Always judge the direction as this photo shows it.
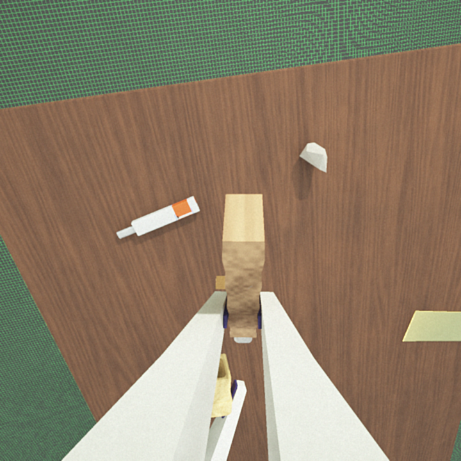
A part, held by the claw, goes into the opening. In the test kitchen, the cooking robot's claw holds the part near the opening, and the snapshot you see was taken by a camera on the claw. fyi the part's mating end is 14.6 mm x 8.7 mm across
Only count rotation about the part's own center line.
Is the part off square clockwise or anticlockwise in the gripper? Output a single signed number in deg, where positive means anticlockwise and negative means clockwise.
1

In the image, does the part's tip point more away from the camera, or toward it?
Away
